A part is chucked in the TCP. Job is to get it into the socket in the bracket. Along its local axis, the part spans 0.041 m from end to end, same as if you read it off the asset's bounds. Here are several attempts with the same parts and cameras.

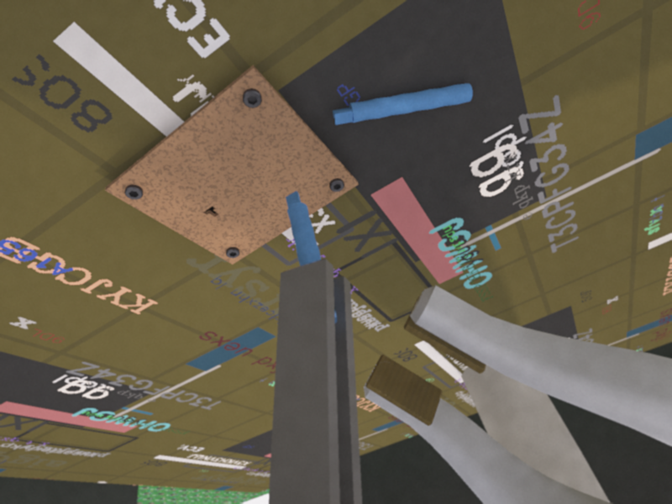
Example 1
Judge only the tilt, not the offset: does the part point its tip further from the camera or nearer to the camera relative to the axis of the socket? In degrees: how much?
2° further
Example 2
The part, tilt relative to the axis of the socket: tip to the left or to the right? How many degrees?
1° left
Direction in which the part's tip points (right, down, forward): [-0.23, -0.74, 0.63]
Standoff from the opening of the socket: 16.9 mm

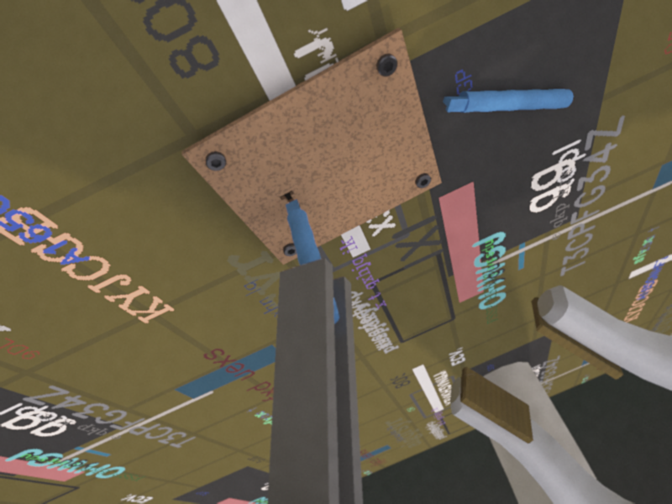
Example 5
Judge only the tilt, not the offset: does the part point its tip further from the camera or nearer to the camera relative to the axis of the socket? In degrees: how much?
5° further
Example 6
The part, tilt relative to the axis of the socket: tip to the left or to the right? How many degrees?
2° right
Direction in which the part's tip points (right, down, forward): [-0.25, -0.67, 0.70]
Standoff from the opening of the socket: 2.0 mm

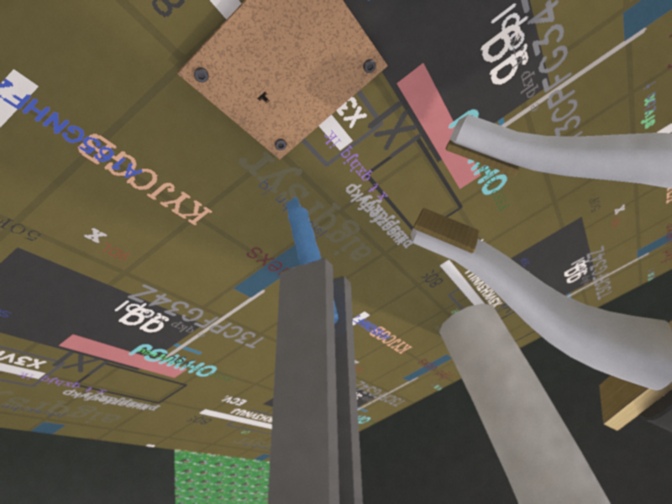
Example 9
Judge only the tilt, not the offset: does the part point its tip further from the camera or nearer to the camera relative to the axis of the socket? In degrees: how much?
3° further
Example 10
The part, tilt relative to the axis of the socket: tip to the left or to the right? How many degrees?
1° right
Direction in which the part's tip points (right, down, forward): [-0.23, -0.69, 0.68]
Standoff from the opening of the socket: 61.8 mm

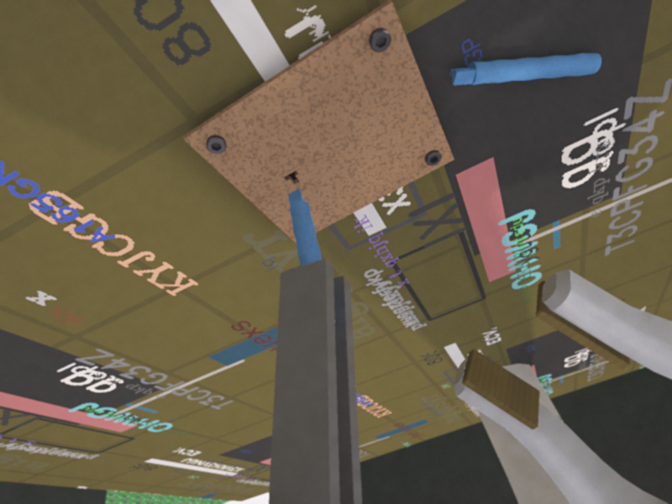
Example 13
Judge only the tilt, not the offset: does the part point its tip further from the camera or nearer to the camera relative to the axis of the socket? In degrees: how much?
0°
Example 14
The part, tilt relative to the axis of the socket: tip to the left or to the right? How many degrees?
0°
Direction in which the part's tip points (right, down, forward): [-0.20, -0.76, 0.62]
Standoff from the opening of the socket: 7.0 mm

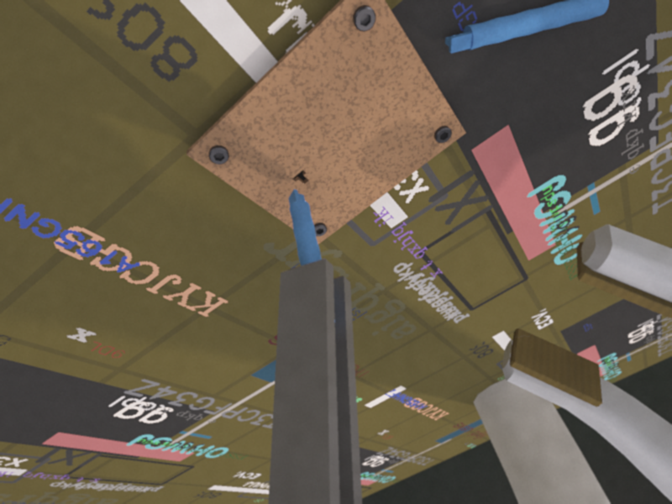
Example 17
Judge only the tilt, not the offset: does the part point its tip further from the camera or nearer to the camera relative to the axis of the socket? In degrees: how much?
3° nearer
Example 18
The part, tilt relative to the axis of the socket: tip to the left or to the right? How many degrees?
4° right
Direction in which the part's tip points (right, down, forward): [-0.20, -0.76, 0.62]
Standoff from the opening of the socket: 4.5 mm

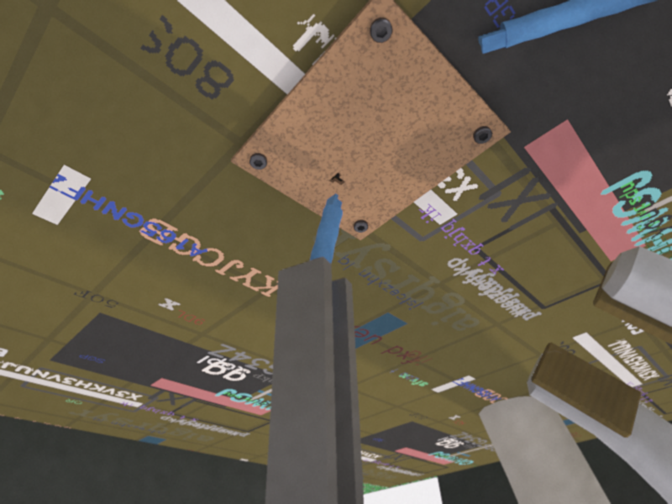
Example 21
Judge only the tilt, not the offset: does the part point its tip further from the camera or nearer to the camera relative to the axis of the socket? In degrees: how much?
2° further
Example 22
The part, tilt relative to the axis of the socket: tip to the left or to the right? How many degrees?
12° right
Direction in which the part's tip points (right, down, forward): [0.17, -0.74, 0.65]
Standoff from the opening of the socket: 9.0 mm

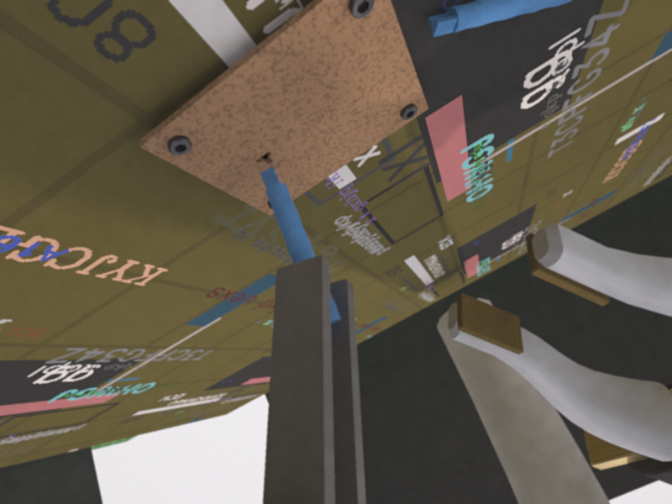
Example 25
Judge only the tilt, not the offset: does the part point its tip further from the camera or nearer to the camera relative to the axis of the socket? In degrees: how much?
4° nearer
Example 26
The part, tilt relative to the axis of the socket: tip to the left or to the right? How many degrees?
3° right
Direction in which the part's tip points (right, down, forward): [-0.38, -0.88, 0.29]
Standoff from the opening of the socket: 4.7 mm

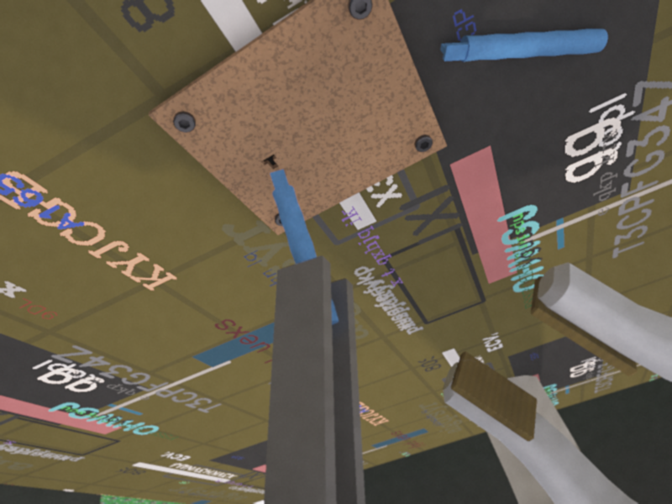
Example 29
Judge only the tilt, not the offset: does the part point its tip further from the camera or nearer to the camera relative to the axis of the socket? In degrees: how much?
17° nearer
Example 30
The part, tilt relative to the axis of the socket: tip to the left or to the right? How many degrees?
9° left
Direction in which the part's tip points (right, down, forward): [-0.32, -0.88, 0.36]
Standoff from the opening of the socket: 6.0 mm
